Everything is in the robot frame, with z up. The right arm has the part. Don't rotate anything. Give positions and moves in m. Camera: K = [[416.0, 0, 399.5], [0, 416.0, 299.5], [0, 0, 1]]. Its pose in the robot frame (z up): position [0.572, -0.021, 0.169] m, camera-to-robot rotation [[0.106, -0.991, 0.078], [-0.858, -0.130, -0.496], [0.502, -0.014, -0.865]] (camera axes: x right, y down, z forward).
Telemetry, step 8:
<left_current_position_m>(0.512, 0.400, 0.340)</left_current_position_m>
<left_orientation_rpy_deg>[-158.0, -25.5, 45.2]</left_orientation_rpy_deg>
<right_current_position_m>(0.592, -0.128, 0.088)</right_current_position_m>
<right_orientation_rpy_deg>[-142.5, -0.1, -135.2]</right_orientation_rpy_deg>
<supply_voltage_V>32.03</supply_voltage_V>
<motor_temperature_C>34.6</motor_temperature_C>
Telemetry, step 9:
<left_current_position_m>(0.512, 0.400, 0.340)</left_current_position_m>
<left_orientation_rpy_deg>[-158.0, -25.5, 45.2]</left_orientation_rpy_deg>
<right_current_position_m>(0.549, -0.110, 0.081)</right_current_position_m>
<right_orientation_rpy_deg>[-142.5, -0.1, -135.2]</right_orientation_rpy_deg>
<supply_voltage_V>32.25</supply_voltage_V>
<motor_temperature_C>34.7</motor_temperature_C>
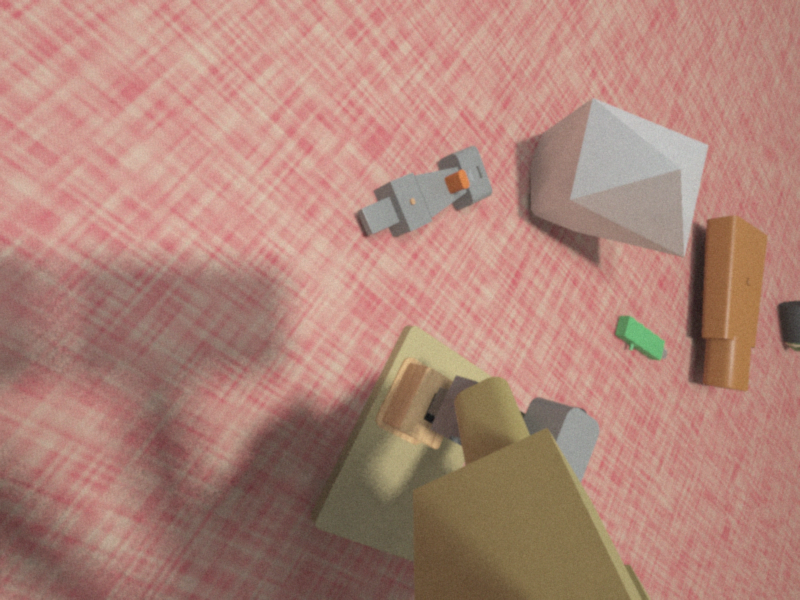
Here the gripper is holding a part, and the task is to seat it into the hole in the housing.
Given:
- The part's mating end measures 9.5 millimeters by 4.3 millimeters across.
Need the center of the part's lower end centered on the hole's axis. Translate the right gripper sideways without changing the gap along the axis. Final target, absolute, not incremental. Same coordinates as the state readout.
(0.547, -0.109, 0.081)
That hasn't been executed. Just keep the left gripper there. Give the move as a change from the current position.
(0.000, 0.000, 0.000)
